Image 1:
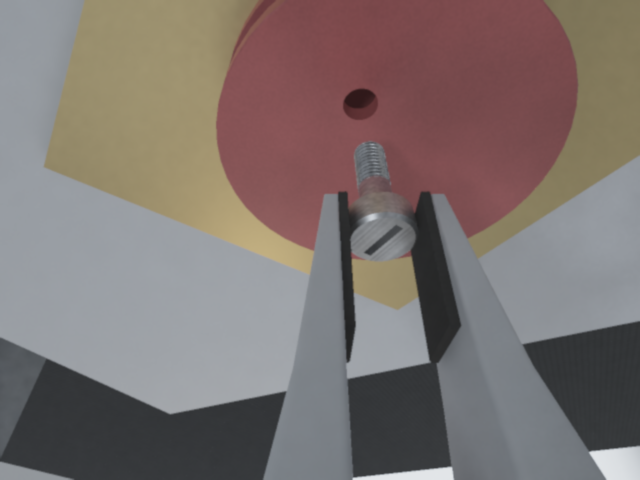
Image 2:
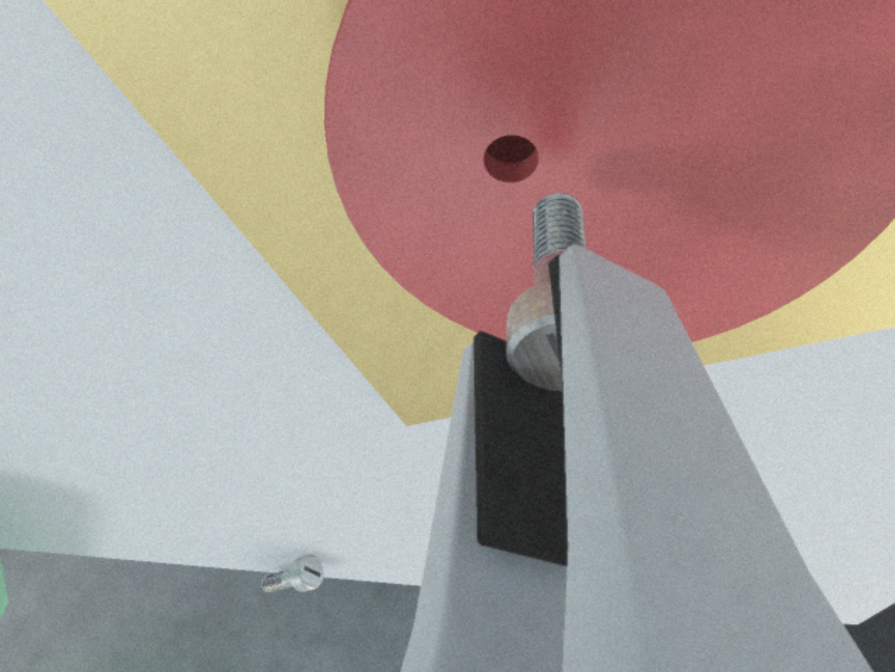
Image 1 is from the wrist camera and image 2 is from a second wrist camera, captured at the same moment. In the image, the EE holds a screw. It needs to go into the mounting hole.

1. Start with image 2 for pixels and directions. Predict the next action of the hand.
Move the screw 7 mm left and 3 mm towards the camera. Then slide it straight in.
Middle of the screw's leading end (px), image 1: (368, 153)
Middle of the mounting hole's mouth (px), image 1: (360, 104)
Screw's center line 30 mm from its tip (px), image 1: (382, 238)
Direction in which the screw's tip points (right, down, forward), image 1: [-0.01, -0.73, 0.68]
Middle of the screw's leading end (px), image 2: (557, 212)
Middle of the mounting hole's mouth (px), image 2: (510, 159)
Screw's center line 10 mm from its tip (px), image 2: (559, 253)
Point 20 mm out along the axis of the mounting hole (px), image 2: (510, 238)
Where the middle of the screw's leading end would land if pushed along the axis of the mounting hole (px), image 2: (554, 172)
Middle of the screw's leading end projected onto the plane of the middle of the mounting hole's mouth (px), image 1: (365, 129)
